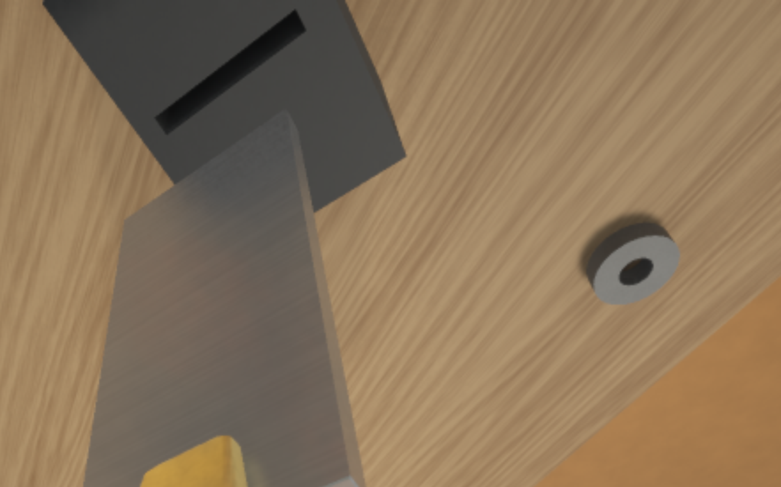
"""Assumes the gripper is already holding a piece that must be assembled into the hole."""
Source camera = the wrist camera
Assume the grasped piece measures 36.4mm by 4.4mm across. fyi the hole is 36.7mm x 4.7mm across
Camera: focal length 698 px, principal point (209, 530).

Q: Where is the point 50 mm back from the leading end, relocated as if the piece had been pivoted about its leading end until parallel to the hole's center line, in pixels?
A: (204, 346)
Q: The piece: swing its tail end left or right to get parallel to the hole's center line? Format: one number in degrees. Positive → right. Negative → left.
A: 0
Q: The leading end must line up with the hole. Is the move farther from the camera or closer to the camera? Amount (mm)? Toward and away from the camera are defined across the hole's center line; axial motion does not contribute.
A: closer, 2.9 mm
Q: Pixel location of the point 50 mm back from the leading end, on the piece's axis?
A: (205, 335)
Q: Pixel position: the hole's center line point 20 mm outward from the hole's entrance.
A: (227, 117)
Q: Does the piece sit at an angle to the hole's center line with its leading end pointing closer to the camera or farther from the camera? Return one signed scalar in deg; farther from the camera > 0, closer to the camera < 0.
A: 2
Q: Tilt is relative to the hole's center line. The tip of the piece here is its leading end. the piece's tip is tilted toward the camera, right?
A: no
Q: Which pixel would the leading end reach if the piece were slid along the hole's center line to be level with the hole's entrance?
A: (208, 91)
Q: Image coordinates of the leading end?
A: (206, 176)
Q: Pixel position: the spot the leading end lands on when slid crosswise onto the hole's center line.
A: (228, 160)
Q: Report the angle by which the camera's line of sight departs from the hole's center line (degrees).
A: 20°
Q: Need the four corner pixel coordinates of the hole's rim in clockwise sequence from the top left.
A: (154, 117), (295, 8), (306, 30), (166, 135)
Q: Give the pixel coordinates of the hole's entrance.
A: (226, 76)
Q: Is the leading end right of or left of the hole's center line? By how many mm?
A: left, 4.2 mm
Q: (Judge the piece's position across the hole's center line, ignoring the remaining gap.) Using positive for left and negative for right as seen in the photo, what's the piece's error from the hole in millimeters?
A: +4.2 mm
